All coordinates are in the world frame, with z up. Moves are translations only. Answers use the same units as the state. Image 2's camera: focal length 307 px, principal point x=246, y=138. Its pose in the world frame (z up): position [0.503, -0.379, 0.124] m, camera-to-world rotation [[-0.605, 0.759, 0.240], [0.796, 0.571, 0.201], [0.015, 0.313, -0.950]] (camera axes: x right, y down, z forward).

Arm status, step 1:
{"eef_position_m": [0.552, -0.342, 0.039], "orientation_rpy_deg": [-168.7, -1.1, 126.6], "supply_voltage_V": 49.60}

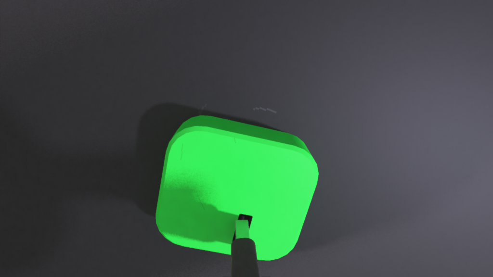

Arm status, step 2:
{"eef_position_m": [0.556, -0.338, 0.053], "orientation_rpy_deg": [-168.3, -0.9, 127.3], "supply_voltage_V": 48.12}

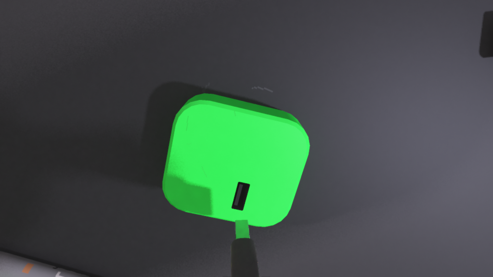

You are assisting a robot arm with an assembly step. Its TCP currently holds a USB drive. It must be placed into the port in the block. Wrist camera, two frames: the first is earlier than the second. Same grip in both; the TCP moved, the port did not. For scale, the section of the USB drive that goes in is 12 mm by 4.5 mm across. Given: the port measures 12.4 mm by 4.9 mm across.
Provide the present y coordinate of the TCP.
-0.338

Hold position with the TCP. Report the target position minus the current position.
[0.000, 0.000, 0.000]

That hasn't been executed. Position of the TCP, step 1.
[0.552, -0.342, 0.039]

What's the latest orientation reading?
[-168.3, -0.9, 127.3]
